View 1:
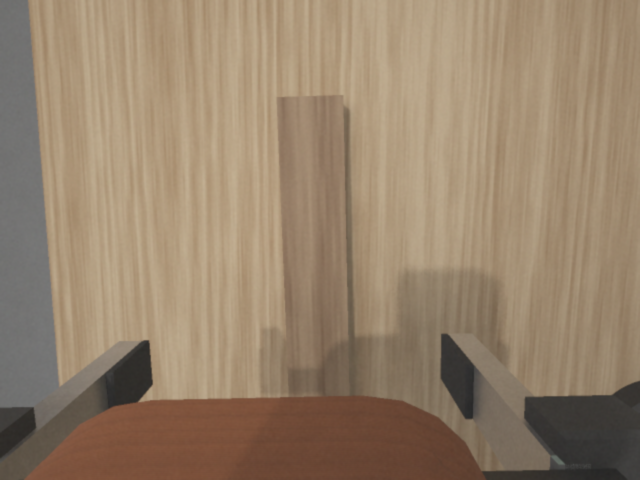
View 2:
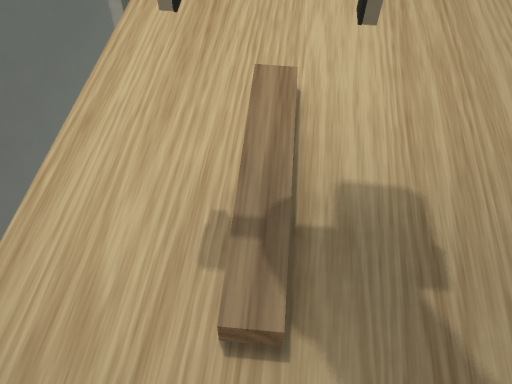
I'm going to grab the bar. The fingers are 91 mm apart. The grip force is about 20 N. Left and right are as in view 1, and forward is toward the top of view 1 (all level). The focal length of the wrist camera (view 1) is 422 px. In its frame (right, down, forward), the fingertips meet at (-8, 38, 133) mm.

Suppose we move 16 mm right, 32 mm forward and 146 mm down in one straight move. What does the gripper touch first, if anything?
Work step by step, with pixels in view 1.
Path of the gripper's tip: (295, 359) to (334, 219)
Height above the table: 132 mm to -14 mm
After 137 mm, a finger hits the table at (409, 212).
Answer: The table

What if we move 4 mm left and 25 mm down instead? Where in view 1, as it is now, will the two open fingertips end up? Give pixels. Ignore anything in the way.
(169, 334) and (412, 329)

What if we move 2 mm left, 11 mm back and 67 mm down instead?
(205, 326) and (396, 321)
